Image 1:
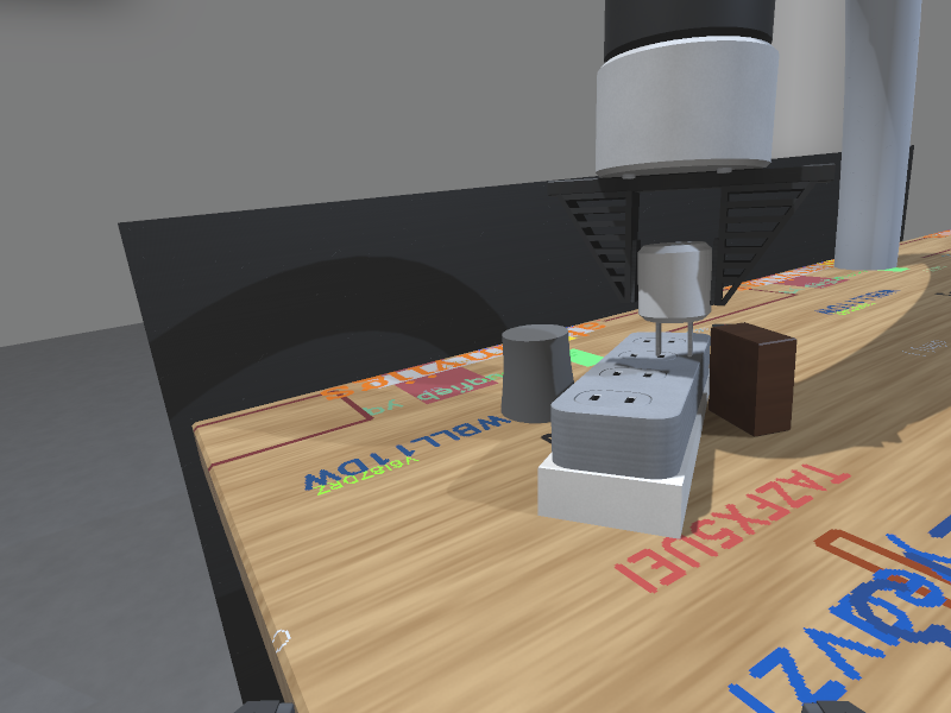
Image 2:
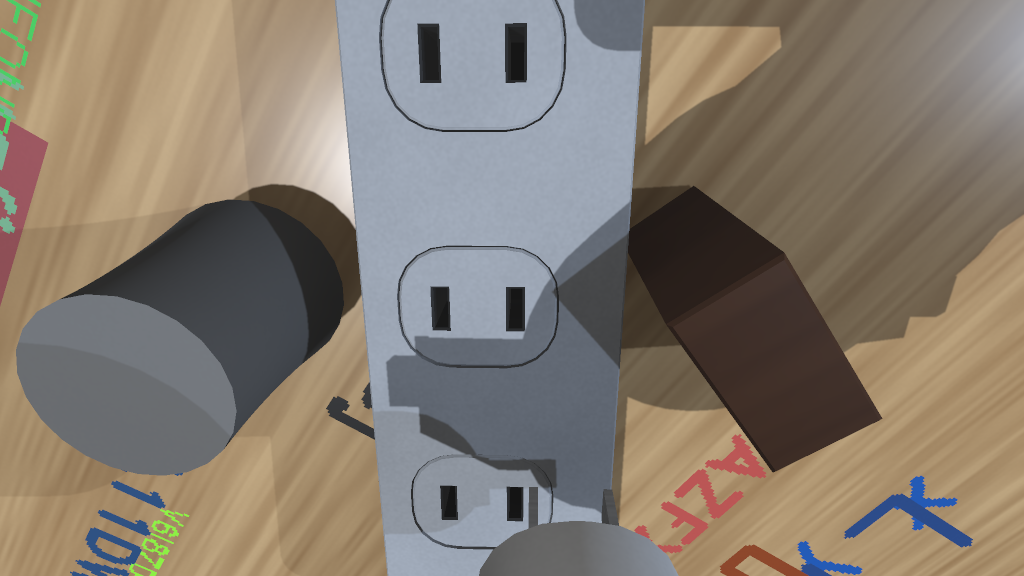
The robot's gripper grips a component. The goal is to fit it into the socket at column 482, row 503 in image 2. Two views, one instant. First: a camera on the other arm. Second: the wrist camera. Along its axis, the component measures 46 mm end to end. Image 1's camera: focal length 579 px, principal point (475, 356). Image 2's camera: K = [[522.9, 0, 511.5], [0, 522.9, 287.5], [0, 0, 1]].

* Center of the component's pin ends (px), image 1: (674, 355)
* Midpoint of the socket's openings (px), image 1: (632, 374)
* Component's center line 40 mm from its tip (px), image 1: (674, 259)
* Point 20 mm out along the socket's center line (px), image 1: (632, 327)
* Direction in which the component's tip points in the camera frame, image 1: [0.08, 0.97, 0.23]
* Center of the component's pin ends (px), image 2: (569, 501)
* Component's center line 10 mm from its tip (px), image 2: (573, 547)
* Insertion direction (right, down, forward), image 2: [0.03, -0.30, 0.95]
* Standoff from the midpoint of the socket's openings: 7 mm
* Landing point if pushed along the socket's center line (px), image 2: (566, 473)
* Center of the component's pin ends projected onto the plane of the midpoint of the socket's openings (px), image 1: (674, 372)

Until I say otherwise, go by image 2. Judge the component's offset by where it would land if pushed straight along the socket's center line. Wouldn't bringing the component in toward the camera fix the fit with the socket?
No

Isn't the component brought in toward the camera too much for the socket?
Yes

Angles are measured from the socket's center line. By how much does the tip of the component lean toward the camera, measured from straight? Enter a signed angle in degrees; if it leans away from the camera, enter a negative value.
3°

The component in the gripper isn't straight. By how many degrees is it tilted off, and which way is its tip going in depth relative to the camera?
3°, tip toward the camera

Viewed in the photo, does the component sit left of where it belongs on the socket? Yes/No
No

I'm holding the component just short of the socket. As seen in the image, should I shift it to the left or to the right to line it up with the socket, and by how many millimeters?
To the left, 16 mm

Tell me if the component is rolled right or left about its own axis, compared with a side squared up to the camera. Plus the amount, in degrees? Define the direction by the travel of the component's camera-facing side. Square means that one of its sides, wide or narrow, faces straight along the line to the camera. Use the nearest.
Right, 6°

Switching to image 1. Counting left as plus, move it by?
17 mm

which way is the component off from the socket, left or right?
right
